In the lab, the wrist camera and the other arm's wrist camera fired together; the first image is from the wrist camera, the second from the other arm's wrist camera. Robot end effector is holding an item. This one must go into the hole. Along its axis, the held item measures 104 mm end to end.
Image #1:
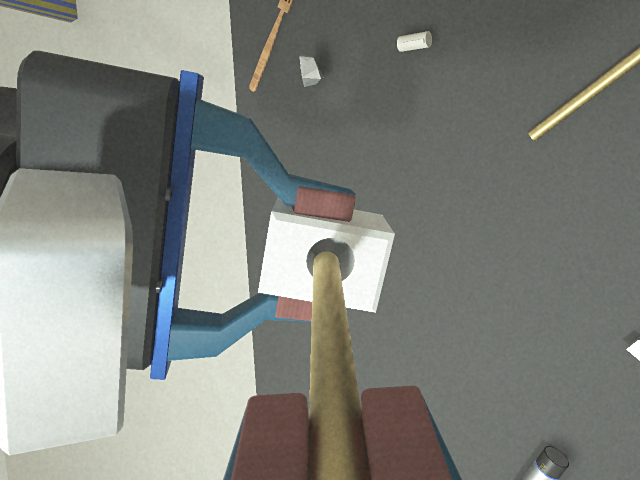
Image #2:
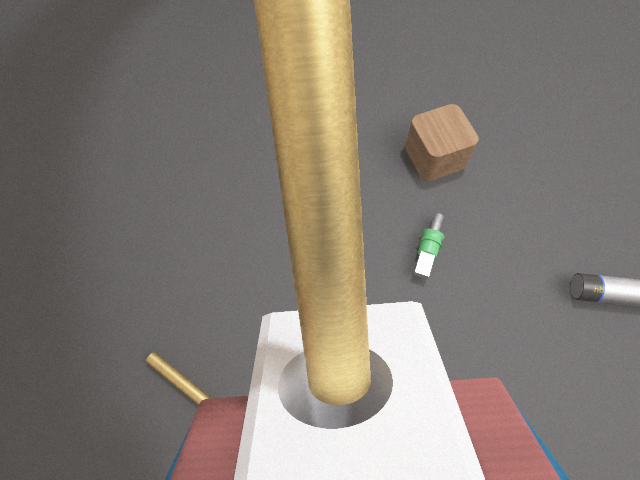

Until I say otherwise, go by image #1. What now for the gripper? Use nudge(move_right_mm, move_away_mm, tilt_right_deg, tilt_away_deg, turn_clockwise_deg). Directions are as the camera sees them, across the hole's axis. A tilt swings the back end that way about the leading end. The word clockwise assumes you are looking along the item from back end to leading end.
nudge(1.6, -0.3, 0, 0, 0)
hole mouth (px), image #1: [330, 261]
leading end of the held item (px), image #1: [326, 263]
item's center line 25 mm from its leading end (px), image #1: [327, 289]
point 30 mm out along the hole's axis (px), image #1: [333, 293]
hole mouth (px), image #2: [334, 380]
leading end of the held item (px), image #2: [339, 380]
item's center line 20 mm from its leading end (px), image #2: [328, 266]
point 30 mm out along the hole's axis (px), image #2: [316, 202]
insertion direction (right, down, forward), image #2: [0.09, 0.89, 0.45]
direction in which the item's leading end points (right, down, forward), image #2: [0.09, 0.89, 0.45]
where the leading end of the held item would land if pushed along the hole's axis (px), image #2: [340, 387]
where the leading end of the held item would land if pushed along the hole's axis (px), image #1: [326, 262]
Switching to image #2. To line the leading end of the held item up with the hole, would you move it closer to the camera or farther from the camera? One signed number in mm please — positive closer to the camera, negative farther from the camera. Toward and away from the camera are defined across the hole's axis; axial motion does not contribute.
-1.5
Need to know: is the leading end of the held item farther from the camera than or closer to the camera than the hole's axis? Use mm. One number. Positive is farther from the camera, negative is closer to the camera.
-1.5
